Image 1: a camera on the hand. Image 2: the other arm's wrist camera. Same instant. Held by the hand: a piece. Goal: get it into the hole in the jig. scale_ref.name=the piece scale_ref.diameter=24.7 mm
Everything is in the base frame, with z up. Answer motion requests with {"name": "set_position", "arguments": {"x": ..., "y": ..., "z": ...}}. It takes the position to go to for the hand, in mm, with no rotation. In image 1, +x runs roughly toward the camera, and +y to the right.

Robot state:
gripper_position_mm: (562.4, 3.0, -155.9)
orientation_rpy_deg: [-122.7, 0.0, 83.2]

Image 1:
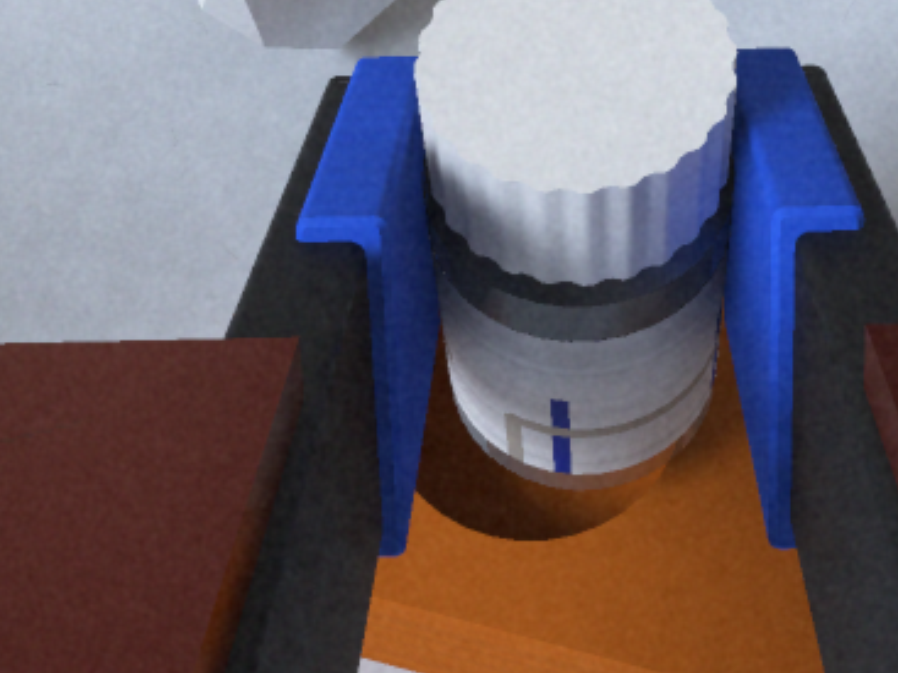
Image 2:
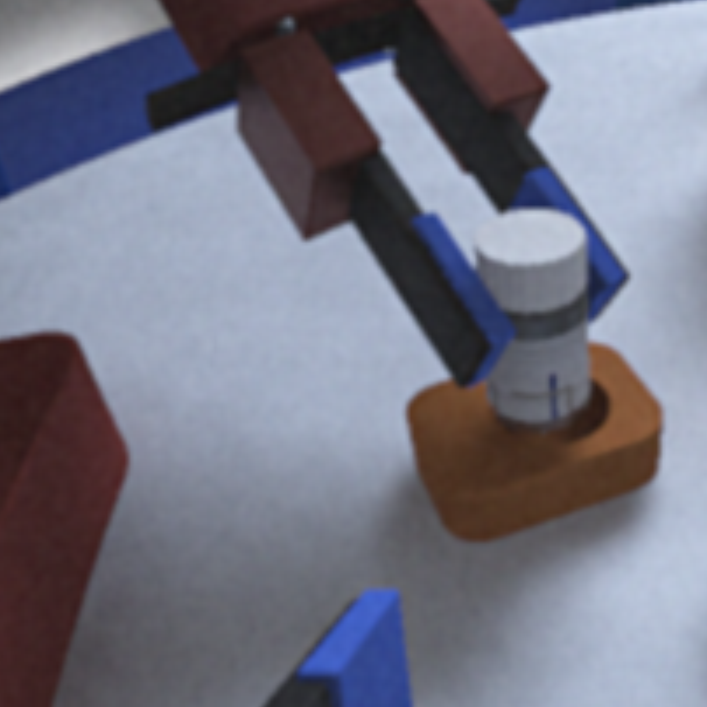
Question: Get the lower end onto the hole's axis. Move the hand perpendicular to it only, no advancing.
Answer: {"name": "set_position", "arguments": {"x": 561.9, "y": -1.8, "z": -155.9}}
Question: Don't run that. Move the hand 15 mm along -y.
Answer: {"name": "set_position", "arguments": {"x": 562.4, "y": -12.0, "z": -155.9}}
